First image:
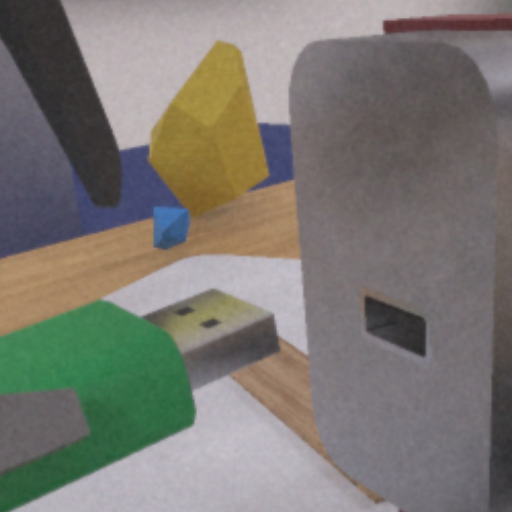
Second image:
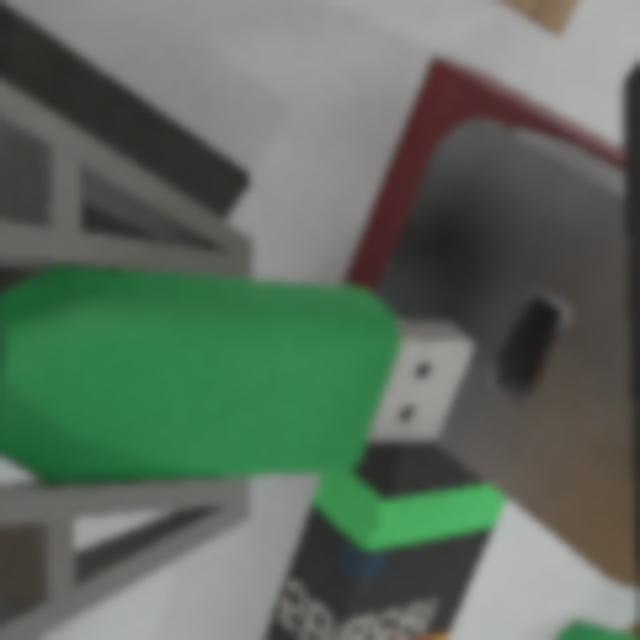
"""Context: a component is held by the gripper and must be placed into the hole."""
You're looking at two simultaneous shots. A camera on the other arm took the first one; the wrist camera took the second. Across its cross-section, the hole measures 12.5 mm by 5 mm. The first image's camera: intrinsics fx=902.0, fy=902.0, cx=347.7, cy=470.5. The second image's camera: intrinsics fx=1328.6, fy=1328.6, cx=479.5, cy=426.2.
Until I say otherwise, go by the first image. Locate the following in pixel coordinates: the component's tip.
(247, 318)
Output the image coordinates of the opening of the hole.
(394, 325)
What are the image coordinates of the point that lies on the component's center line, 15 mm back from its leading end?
(122, 370)
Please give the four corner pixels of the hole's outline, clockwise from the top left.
(364, 294), (425, 318), (426, 358), (366, 332)
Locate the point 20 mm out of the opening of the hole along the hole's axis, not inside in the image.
(251, 366)
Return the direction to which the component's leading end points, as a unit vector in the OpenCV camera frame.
[0.78, -0.43, 0.47]
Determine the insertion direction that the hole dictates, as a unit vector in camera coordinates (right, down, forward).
[0.83, -0.30, 0.47]
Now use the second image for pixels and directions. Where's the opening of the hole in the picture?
(528, 347)
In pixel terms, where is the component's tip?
(444, 382)
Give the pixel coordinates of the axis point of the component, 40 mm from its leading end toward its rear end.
(97, 376)
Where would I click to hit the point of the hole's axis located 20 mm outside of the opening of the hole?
(417, 341)
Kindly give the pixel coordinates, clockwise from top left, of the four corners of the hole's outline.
(535, 292), (564, 311), (521, 402), (494, 382)
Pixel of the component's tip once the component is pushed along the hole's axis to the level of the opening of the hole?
(558, 385)
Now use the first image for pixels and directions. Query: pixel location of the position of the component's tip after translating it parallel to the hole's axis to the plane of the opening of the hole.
(401, 279)
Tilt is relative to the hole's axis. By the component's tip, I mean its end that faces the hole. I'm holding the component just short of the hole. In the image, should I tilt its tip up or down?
Down
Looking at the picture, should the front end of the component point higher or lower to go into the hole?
lower
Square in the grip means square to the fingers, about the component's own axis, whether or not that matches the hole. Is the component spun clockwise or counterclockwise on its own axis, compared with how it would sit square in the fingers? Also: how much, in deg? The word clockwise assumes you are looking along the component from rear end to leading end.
clockwise, 29.8°
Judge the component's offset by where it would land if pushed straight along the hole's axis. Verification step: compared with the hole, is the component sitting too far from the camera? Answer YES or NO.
NO
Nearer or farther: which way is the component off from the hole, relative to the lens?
Nearer
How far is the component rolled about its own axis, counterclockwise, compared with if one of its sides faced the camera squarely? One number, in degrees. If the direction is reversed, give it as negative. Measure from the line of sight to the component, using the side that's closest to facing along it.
-24.7
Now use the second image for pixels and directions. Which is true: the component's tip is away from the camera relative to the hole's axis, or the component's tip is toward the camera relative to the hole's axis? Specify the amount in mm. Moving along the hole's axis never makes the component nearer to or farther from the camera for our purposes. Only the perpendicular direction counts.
toward, 4.7 mm
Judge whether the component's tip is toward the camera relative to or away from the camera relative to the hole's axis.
toward
